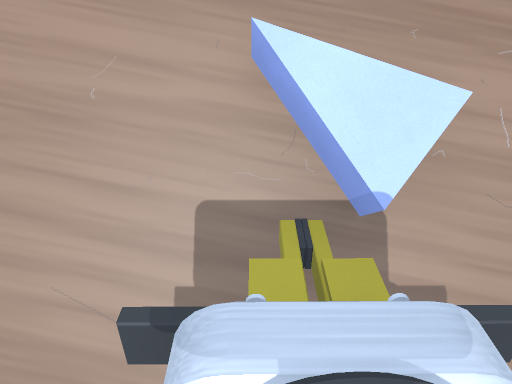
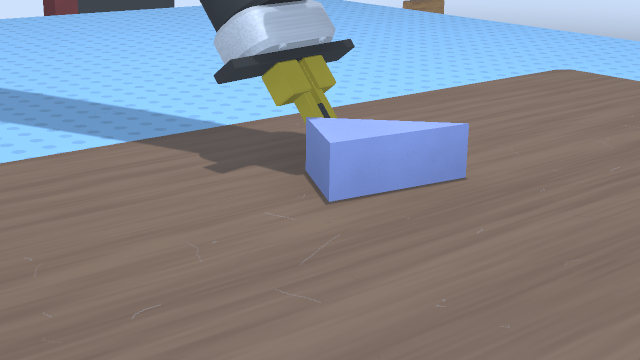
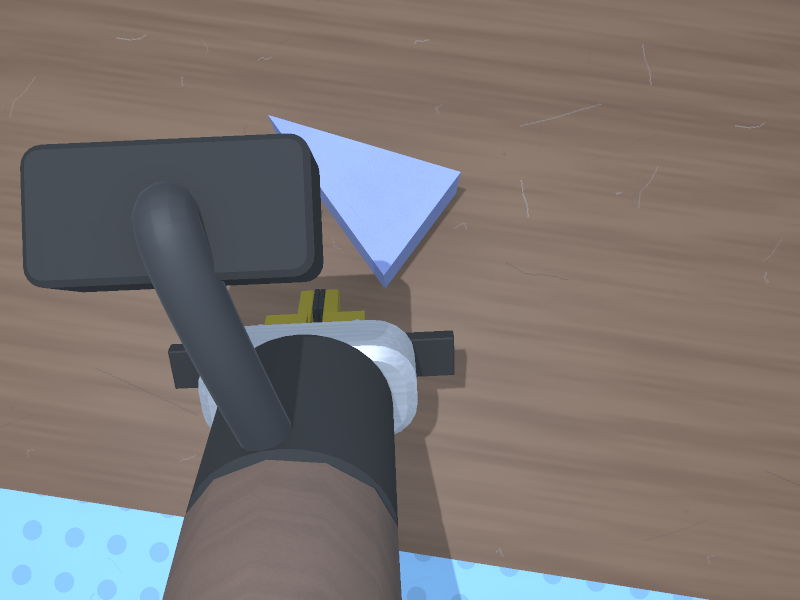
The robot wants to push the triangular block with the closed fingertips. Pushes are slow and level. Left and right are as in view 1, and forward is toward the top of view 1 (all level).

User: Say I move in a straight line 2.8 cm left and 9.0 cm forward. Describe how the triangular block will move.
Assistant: It slides along with almost no turn.

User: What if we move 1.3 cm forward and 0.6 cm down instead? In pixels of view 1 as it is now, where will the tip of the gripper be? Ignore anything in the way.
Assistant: (297, 197)

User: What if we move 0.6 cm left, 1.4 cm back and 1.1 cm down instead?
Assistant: (281, 265)
